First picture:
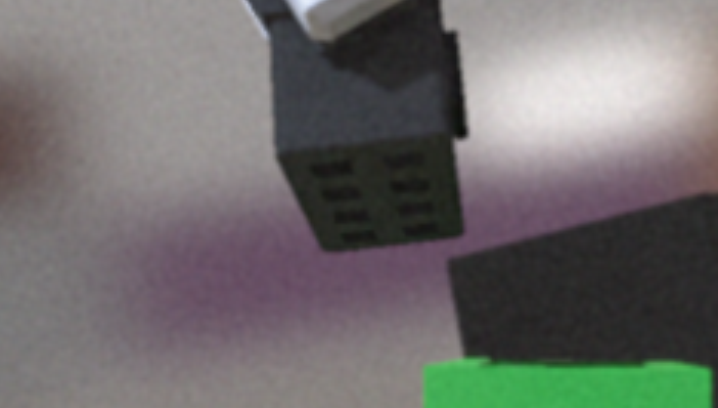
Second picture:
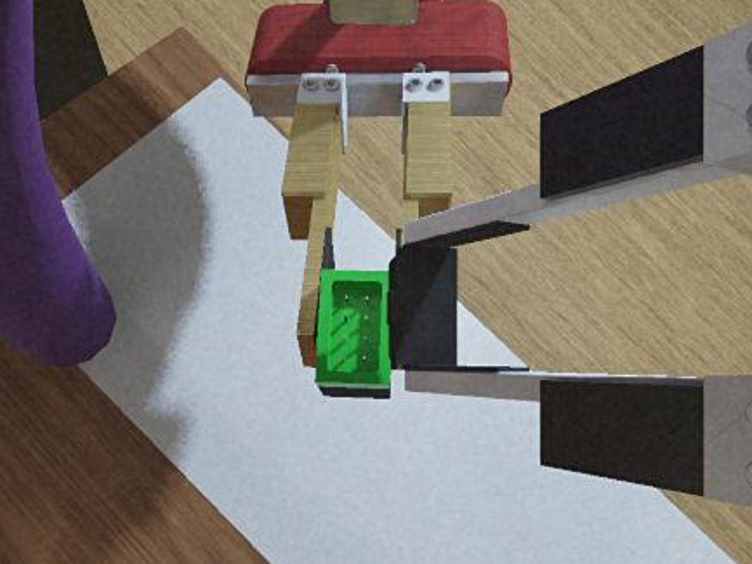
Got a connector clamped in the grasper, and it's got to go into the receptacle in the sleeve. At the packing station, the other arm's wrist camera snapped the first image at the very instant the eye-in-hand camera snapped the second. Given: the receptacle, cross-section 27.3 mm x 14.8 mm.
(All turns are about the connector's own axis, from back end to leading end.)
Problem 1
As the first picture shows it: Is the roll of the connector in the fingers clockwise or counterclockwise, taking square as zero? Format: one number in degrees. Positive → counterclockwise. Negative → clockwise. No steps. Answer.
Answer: 0.0
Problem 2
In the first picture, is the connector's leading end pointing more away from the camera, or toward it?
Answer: toward
